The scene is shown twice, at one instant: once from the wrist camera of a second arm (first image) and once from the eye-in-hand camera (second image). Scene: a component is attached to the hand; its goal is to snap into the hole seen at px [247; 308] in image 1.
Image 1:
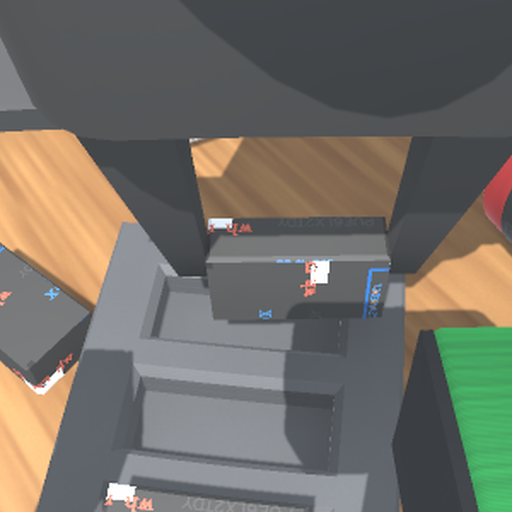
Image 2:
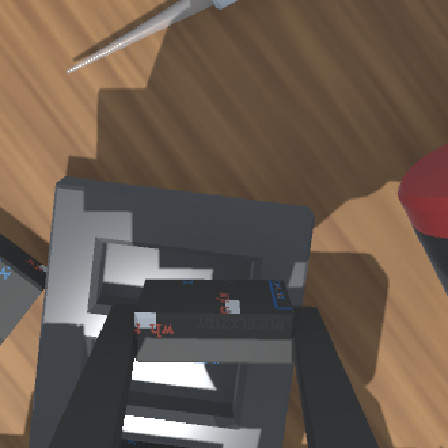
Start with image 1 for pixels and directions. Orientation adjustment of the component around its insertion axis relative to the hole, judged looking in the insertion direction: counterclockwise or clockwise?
clockwise

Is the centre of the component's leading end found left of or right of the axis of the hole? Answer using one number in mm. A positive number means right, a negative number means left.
+11.5

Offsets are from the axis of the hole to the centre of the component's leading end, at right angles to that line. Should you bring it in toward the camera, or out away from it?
Out away from it

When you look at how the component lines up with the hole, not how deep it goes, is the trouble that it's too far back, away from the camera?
No
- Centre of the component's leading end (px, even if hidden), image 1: (296, 299)
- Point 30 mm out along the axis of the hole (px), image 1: (241, 223)
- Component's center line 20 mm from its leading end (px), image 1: (297, 242)
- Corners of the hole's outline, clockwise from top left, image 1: (164, 270), (343, 285), (338, 349), (149, 332)
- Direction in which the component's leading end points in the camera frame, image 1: [0.01, 0.66, 0.75]
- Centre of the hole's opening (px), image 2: (174, 285)
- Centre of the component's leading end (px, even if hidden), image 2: (214, 299)
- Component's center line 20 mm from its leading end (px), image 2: (214, 335)
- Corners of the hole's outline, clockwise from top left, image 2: (101, 244), (254, 263), (246, 326), (94, 307)
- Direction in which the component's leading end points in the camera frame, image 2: [0.02, -0.08, 1.00]
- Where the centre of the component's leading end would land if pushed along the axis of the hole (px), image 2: (214, 291)
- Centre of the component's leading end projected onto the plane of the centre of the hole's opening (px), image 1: (296, 313)
